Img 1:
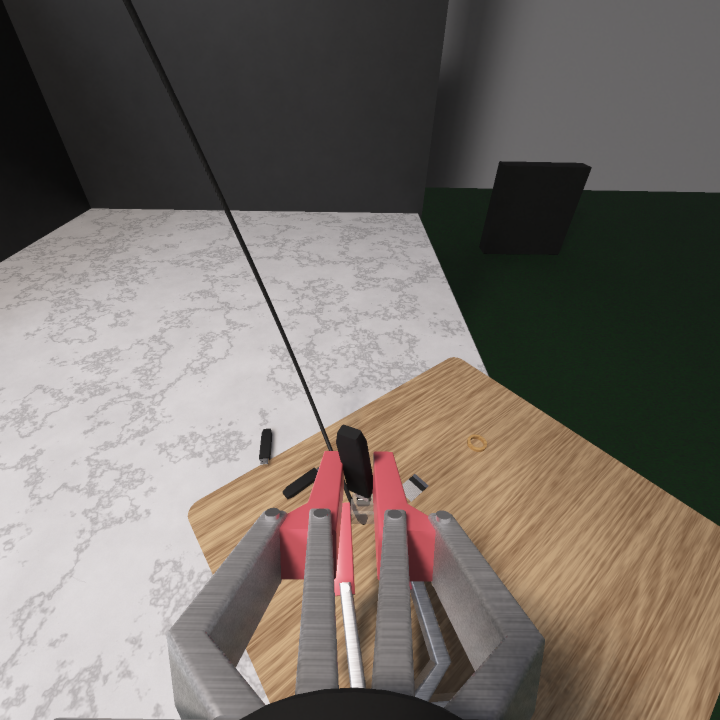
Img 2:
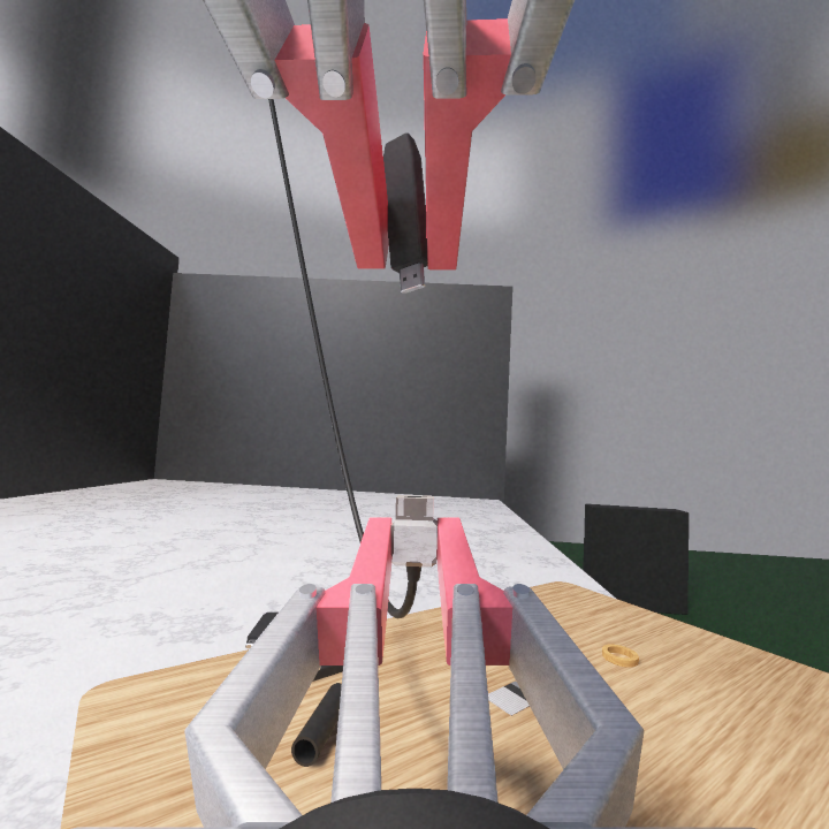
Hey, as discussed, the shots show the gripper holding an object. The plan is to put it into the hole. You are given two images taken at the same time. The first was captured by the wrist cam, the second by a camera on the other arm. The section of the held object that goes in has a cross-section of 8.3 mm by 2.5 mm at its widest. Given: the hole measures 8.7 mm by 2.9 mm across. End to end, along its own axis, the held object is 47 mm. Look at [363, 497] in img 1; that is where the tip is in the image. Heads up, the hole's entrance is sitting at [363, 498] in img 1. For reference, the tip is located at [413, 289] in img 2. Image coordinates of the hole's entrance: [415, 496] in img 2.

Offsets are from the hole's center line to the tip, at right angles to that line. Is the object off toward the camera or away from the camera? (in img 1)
toward the camera

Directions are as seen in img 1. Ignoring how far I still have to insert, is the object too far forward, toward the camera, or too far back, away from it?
It's too far forward.
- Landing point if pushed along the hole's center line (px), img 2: [408, 513]

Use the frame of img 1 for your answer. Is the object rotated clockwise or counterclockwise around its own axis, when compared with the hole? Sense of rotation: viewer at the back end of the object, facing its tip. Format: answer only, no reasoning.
Clockwise

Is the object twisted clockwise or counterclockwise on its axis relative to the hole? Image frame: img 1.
Clockwise
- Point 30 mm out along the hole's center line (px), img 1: [362, 472]
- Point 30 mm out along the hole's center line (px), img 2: [417, 417]
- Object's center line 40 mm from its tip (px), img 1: [351, 442]
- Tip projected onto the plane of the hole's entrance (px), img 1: [363, 558]
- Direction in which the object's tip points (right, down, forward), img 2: [0.09, 0.99, -0.08]
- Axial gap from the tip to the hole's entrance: 66.4 mm

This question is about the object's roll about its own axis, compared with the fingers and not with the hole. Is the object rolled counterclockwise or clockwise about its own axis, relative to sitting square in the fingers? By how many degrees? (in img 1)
Clockwise, 27°

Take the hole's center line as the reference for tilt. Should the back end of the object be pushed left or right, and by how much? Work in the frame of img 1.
Right, 6°
